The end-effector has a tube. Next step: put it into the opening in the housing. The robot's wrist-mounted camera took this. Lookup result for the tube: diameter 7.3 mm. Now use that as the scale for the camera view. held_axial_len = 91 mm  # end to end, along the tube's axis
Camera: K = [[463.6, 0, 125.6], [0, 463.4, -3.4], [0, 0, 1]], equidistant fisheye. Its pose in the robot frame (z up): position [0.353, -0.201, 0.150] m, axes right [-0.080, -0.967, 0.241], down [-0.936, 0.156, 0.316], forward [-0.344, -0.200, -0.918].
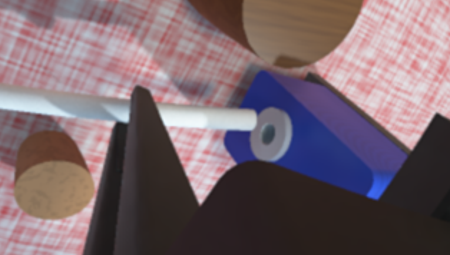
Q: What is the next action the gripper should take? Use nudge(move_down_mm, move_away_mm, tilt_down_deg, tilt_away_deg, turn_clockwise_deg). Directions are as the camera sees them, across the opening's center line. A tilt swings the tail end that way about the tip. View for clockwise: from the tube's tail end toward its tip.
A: nudge(3.8, 2.1, -7, -5, 0)

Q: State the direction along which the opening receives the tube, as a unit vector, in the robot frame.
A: [-0.45, -0.89, 0.00]

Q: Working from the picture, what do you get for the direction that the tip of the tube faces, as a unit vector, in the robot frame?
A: [-0.33, -0.94, 0.02]

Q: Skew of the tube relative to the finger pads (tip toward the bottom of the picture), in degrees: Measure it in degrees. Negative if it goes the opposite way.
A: -12

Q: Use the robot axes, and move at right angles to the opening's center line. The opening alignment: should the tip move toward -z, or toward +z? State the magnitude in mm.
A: -z, 0.1 mm

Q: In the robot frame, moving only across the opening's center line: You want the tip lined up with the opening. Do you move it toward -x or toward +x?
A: -x
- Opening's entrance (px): (267, 134)
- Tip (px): (250, 119)
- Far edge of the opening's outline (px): (261, 132)
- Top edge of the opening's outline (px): (269, 123)
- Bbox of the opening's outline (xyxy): [260, 123, 274, 144]
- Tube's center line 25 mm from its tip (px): (186, 115)
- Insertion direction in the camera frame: [0.90, 0.29, 0.33]
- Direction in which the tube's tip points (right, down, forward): [0.94, 0.17, 0.28]
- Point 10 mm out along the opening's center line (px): (246, 130)

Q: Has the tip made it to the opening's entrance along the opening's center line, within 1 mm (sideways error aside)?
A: No
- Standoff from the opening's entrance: 10.6 mm
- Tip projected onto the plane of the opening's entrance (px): (273, 124)
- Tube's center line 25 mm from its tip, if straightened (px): (190, 107)
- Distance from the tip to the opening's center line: 4.4 mm
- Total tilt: 8°
